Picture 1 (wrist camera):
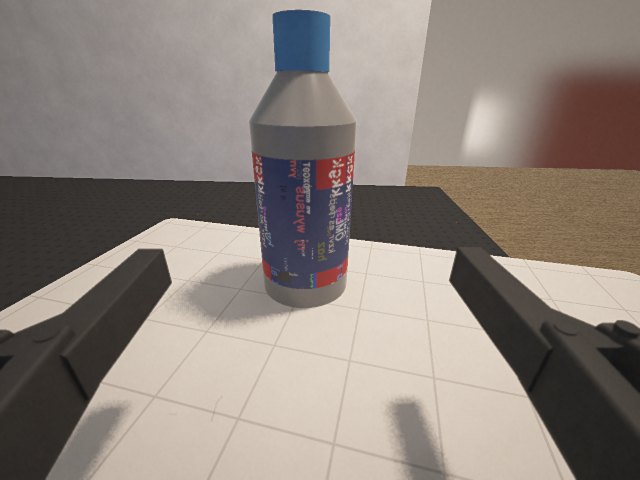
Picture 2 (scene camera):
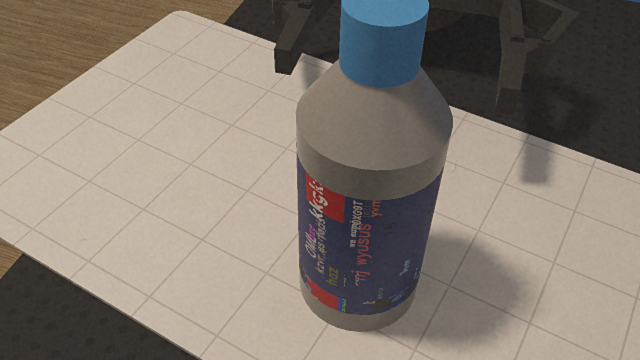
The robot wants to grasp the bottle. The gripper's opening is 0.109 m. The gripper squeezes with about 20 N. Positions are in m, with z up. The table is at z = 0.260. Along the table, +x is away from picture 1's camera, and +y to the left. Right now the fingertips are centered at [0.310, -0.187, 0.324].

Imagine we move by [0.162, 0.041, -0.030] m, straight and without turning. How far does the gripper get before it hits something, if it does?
About 0.137 m
